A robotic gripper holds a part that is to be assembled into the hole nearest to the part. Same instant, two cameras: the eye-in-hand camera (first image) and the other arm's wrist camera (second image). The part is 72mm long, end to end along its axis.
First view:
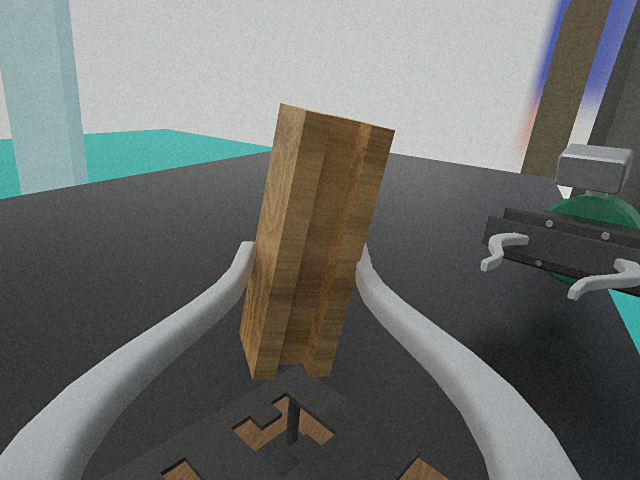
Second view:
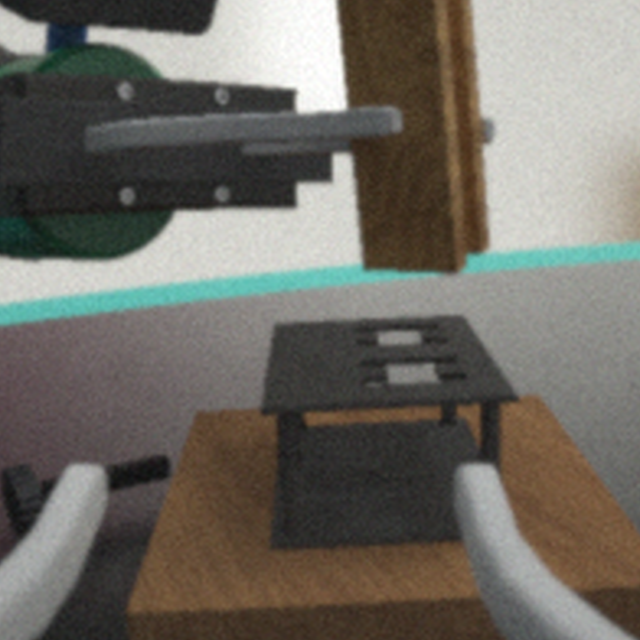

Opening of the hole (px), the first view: [284, 429]
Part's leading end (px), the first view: [282, 353]
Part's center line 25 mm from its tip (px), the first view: [298, 281]
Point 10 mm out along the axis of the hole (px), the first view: [286, 405]
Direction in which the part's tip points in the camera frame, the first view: [-0.21, 0.93, 0.31]
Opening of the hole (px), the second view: [412, 369]
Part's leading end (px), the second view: [427, 258]
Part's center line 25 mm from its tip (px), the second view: [419, 154]
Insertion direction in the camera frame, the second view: [0.05, 0.95, 0.32]
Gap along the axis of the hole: 27.0 mm
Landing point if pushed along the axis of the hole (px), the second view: [430, 369]
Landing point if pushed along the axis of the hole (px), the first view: [277, 420]
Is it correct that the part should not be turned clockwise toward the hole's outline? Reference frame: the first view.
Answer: Yes
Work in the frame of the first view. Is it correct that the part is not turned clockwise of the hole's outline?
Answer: No
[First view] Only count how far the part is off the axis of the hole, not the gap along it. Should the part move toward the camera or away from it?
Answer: toward
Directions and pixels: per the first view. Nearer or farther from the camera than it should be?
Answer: farther
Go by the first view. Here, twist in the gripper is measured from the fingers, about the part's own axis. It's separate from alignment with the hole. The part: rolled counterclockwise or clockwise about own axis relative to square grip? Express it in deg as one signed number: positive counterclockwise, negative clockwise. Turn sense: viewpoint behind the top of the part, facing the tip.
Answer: 20
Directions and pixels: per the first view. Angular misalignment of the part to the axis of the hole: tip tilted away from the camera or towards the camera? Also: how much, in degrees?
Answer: 2 deg towards
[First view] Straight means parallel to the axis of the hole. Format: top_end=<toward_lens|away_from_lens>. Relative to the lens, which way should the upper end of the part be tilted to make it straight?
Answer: top_end=toward_lens
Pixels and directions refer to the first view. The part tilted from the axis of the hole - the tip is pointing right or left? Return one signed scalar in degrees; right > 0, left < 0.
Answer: -7
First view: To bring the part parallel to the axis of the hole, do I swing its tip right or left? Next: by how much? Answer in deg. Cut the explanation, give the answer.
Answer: 7 deg right
